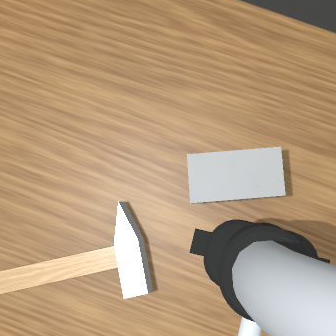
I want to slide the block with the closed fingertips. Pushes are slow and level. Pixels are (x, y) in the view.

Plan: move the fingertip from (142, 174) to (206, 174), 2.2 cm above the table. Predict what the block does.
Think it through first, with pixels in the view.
In the view, it goes mostly right.
The center of mass is at (236, 175).
The push's line passes through the center of mass.
Pushing right, through the center of mass, slides it with almost no turn.
Answer: It slides along with almost no turn.
